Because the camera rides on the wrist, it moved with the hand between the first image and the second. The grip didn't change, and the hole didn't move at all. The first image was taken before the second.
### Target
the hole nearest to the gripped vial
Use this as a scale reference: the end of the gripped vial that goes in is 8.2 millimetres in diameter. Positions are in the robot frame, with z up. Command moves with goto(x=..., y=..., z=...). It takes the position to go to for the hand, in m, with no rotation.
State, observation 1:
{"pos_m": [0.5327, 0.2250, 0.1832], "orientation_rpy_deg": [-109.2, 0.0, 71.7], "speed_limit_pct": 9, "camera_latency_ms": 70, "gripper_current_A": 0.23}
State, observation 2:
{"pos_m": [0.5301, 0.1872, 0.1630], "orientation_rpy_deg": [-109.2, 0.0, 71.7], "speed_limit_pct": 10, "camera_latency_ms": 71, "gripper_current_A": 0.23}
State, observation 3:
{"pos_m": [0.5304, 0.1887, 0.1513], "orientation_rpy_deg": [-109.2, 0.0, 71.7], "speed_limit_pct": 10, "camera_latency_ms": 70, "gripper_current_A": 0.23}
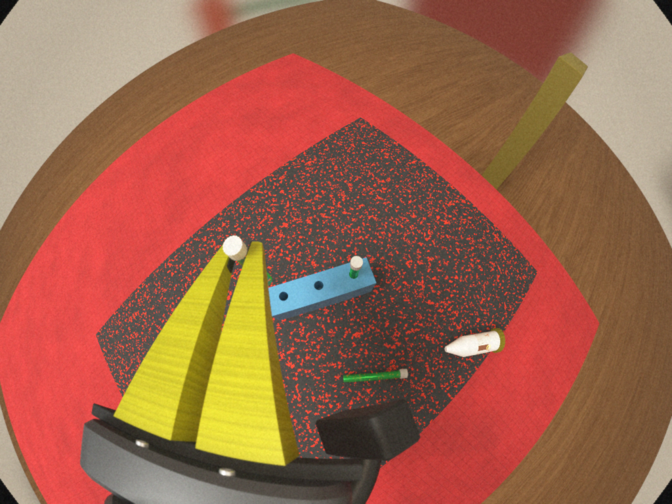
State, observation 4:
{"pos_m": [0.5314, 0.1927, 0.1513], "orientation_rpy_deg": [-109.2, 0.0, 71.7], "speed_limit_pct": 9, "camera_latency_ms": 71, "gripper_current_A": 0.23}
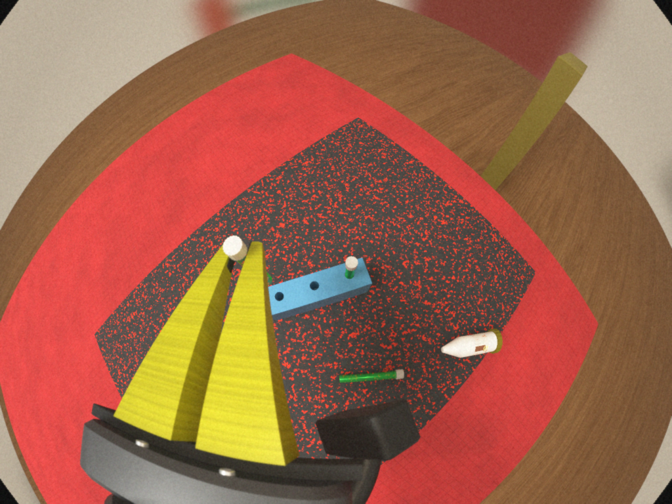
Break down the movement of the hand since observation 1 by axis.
[-0.0013, -0.0323, -0.0319]
